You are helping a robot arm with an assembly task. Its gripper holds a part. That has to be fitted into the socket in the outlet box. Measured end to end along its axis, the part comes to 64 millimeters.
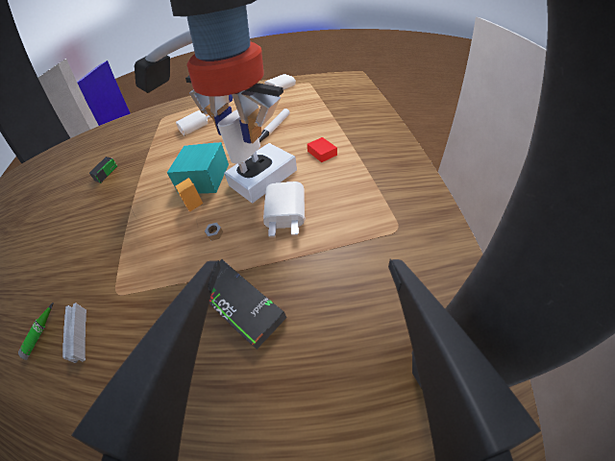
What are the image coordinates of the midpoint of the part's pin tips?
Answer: (250, 166)
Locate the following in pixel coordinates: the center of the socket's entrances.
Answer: (254, 165)
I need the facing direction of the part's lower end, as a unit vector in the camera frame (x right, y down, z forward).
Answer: [0.15, 0.66, 0.73]
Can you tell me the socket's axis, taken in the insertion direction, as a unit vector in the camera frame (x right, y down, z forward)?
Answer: [0.07, 0.60, 0.79]
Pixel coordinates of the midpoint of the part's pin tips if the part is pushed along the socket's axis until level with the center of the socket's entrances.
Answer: (251, 169)
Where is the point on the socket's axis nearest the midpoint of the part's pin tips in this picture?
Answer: (253, 162)
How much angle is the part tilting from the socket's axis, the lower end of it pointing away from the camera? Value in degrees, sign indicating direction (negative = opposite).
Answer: -6
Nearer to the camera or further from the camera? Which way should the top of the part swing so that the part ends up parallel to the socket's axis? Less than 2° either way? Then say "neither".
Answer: Nearer
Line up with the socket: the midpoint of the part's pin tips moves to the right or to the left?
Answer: Right
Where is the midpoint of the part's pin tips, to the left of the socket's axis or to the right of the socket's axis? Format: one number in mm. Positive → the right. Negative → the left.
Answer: -4.6
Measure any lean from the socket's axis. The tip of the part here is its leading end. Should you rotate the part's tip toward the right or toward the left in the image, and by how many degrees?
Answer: Toward the left, 3°
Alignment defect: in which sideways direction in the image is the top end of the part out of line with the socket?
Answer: Left
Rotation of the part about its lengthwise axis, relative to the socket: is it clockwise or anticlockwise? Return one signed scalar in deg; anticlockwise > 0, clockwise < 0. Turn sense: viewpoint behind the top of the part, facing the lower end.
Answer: 17
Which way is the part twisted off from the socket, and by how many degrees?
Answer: Counterclockwise, 17°
